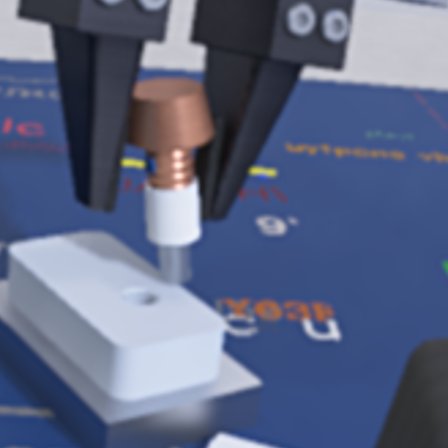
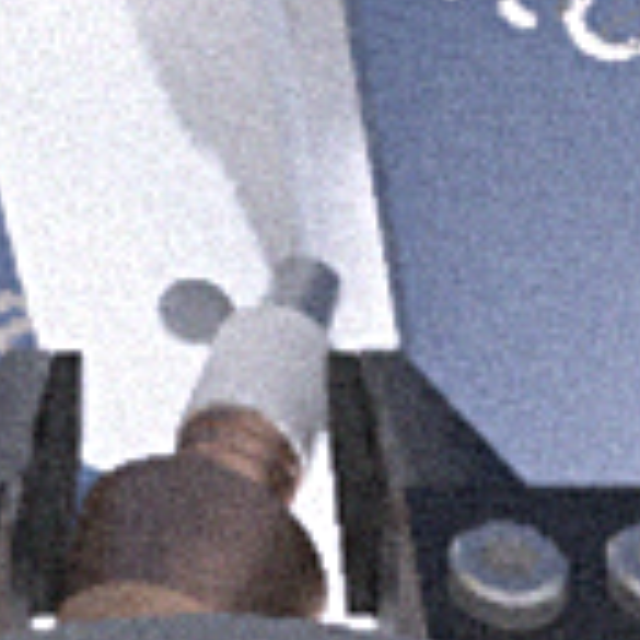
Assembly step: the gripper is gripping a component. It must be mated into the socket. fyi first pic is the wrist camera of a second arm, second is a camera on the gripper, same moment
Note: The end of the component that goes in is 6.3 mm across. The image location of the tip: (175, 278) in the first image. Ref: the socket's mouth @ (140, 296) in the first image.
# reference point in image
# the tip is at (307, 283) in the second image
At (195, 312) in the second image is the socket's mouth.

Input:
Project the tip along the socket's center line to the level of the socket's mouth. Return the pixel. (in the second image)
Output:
(308, 277)
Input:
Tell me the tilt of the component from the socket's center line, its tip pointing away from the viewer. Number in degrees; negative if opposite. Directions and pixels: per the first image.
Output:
1
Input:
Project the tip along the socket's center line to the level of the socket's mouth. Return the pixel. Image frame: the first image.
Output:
(175, 281)
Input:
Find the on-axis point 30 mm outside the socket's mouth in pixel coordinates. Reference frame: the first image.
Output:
(153, 153)
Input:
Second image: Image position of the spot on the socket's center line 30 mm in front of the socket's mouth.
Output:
(126, 601)
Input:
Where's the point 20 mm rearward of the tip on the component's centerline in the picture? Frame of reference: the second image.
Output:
(243, 450)
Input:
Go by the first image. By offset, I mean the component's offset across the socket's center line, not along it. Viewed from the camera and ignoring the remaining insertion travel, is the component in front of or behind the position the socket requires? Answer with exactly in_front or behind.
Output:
behind
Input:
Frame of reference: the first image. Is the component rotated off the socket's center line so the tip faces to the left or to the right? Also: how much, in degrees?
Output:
right, 8°
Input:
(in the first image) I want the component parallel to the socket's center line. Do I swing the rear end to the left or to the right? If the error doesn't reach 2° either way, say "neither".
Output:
right
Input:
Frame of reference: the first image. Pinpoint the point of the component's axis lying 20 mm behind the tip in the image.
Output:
(170, 186)
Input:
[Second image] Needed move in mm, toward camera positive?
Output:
-6.4 mm
